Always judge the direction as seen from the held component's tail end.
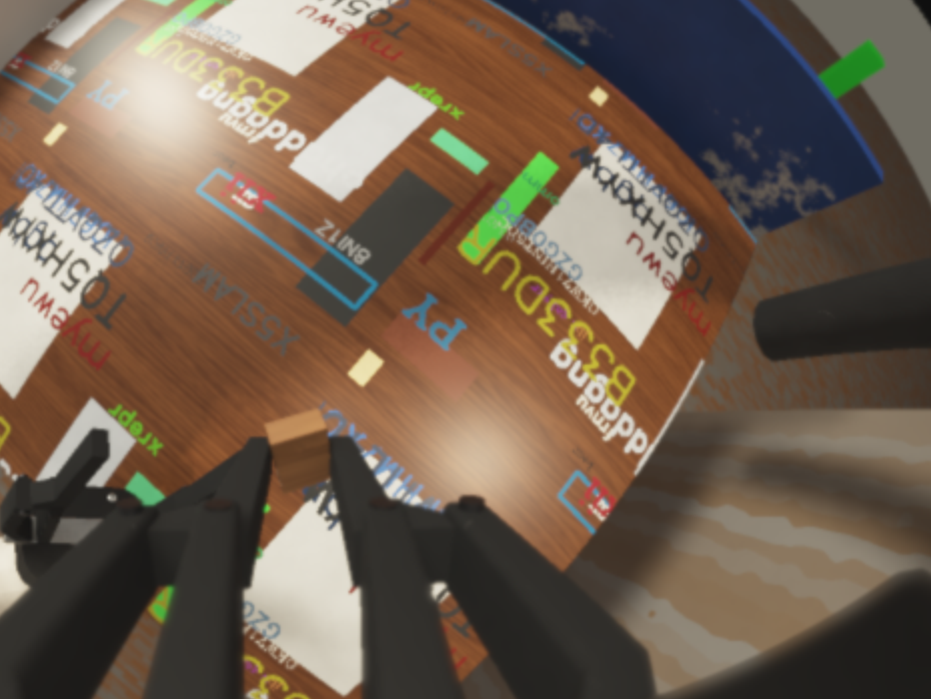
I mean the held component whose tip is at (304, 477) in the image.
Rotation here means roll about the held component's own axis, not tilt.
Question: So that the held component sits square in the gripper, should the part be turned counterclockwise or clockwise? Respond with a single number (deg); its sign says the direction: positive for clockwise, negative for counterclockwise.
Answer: 16.3

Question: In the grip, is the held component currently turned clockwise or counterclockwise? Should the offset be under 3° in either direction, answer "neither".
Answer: counterclockwise
